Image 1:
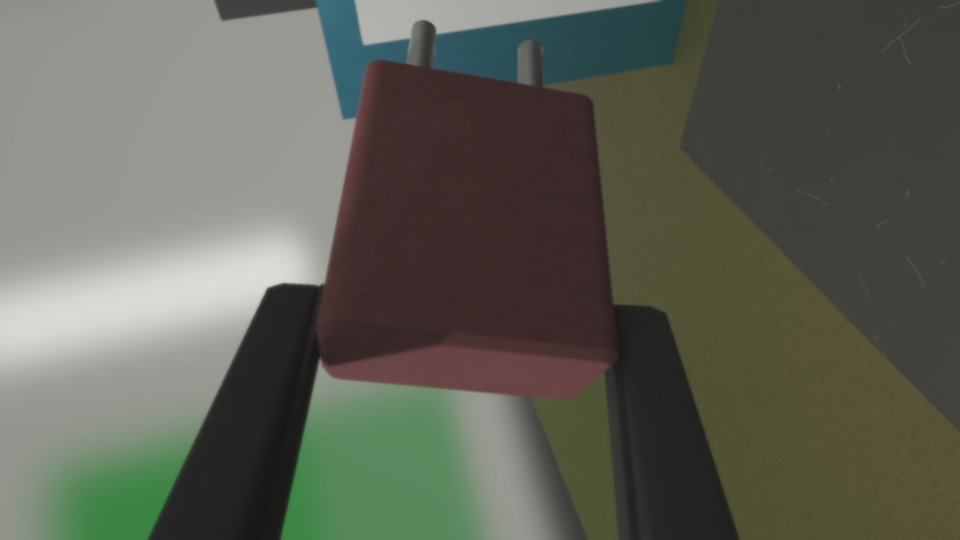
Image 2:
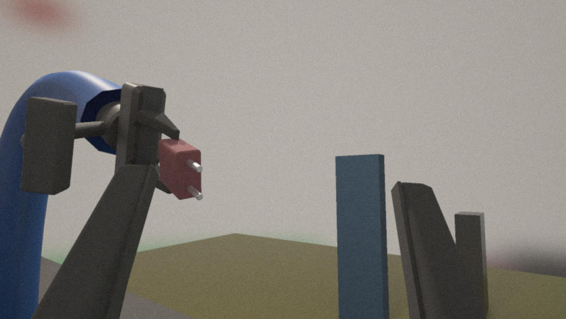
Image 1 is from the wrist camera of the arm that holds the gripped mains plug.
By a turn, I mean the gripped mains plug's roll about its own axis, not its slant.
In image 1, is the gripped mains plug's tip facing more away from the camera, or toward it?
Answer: Away
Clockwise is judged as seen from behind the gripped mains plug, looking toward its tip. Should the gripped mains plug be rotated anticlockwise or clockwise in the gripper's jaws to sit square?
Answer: Anticlockwise
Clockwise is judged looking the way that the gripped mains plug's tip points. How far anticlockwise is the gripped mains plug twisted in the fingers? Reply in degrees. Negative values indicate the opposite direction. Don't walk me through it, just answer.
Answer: -8
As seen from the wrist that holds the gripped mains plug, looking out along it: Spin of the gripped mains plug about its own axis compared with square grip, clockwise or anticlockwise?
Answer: Clockwise
